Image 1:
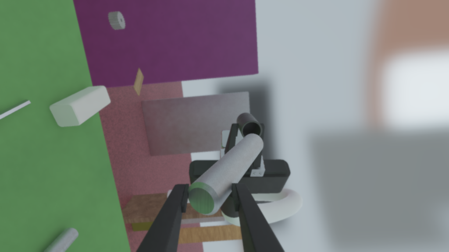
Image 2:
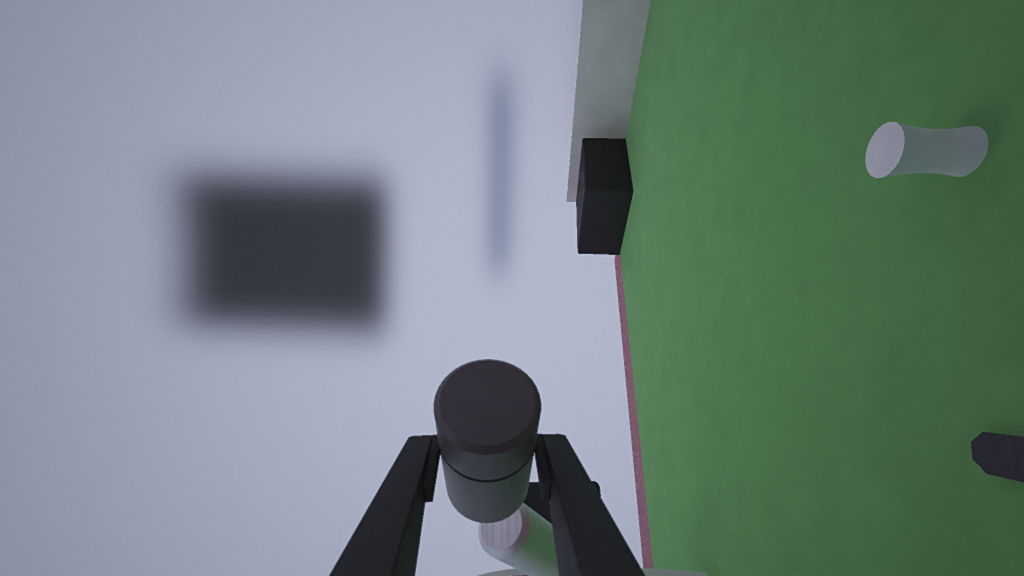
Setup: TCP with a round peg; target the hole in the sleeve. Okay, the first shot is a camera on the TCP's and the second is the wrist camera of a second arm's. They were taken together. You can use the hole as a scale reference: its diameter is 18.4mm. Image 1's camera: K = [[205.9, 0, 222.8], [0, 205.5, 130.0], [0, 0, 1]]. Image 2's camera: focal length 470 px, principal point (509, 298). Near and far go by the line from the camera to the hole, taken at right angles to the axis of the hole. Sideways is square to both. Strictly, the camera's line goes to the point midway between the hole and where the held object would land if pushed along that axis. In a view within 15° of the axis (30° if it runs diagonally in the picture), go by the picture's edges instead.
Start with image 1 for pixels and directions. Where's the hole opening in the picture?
(251, 130)
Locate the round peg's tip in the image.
(253, 143)
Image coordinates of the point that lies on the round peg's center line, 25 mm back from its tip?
(244, 153)
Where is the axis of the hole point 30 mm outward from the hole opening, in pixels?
(258, 140)
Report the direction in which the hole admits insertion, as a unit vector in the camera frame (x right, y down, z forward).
[-0.06, -0.29, 0.96]
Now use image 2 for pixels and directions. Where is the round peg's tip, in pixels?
(501, 524)
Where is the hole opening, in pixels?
(487, 480)
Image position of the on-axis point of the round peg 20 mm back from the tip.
(527, 540)
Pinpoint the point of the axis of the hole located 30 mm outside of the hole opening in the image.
(487, 518)
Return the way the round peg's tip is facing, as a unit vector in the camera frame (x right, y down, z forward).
[-0.43, -0.60, -0.67]
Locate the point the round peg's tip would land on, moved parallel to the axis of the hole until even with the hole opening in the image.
(503, 485)
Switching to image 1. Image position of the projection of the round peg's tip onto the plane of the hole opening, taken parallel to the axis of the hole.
(247, 132)
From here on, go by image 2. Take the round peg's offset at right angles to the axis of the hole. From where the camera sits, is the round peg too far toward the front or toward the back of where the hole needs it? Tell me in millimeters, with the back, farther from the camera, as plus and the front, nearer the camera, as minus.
-1.4 mm
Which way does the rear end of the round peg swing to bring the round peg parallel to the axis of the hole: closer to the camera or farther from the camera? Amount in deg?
1° closer
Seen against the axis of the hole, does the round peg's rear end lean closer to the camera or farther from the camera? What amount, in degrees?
1° farther
